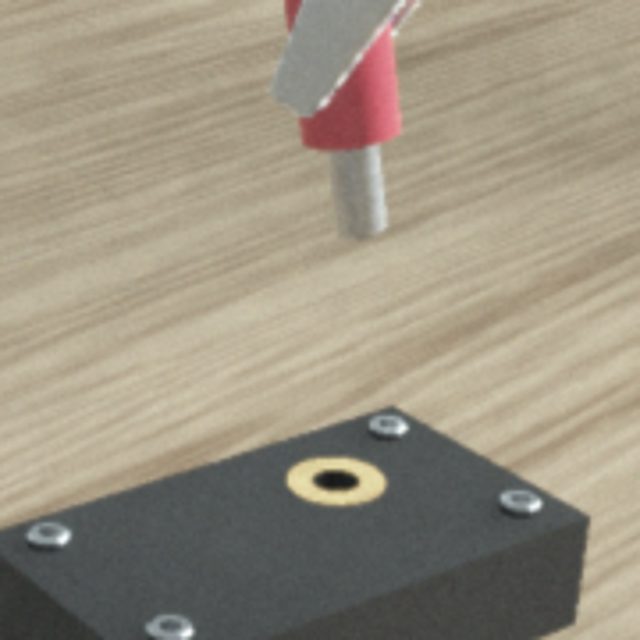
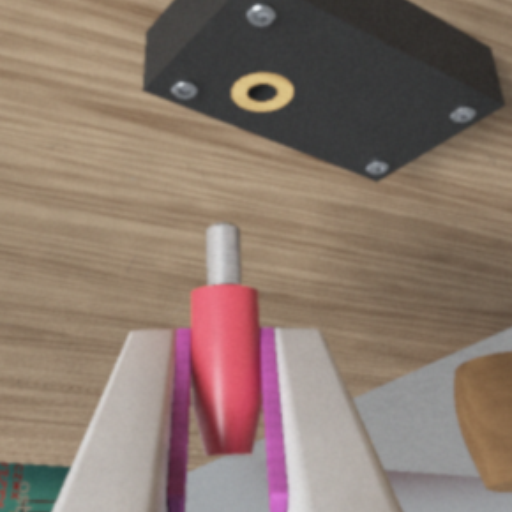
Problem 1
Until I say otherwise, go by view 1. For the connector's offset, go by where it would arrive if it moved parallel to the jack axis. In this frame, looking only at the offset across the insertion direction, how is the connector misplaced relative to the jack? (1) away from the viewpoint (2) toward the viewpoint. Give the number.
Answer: 1
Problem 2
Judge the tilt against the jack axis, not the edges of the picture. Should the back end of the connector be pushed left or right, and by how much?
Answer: Right, 10°
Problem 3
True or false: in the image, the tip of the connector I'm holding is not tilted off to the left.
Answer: True
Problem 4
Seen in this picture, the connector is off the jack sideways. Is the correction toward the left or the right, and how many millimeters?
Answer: Toward the left, 1.2 mm
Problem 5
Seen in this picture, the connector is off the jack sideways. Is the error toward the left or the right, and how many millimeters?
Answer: Toward the right, 1.2 mm
